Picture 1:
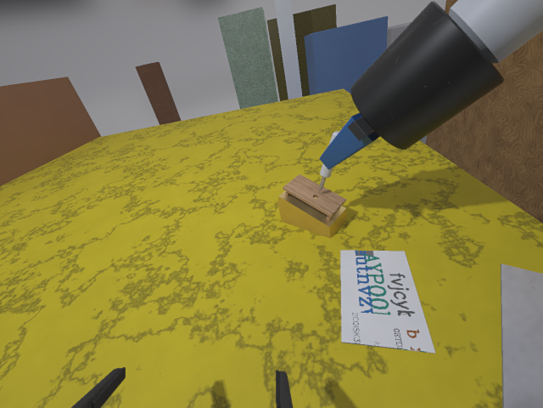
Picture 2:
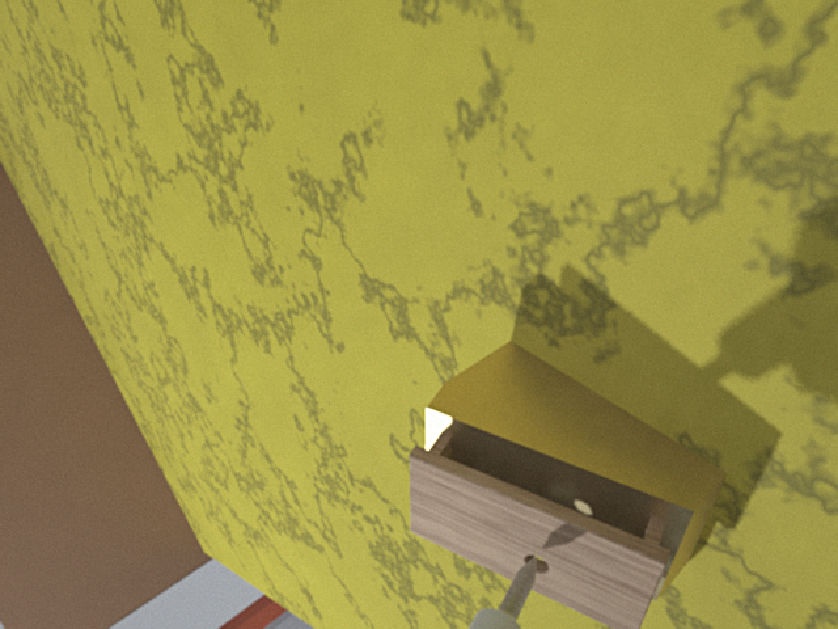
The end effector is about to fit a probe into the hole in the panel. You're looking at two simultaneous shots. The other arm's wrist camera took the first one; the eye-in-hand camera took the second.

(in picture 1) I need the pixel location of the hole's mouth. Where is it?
(316, 196)

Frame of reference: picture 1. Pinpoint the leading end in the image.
(319, 192)

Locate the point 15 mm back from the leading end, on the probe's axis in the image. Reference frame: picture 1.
(323, 179)

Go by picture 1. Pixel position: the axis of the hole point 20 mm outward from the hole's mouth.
(320, 181)

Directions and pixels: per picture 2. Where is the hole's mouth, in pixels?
(536, 564)

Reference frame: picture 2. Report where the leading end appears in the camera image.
(535, 557)

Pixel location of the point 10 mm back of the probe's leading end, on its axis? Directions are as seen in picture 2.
(519, 589)

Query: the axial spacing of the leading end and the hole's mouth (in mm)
2.1

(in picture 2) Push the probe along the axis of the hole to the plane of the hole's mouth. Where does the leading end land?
(538, 550)

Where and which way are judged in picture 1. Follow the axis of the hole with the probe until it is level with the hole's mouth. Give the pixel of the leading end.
(318, 193)

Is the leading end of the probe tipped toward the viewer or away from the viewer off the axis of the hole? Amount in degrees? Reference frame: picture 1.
9.6° toward

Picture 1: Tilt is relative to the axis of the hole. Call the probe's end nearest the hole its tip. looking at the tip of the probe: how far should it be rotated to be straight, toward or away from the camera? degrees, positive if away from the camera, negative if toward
+9.6°

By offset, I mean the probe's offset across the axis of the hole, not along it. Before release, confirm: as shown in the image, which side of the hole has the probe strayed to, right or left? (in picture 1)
Right

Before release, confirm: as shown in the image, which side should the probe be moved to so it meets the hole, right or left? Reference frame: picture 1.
Left

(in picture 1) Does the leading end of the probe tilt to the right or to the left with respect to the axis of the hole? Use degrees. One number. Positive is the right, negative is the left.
-2.9

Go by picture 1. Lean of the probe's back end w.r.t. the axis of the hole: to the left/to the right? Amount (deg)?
2.9° right

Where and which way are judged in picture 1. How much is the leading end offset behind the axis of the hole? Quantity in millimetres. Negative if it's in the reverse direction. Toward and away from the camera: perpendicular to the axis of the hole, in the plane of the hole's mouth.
+5.3

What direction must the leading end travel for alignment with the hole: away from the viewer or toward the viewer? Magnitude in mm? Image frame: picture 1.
5.3 mm toward

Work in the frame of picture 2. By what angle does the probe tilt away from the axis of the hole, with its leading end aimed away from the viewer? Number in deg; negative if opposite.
+9.8

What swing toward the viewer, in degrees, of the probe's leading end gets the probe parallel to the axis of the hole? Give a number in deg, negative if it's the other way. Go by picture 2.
+9.8
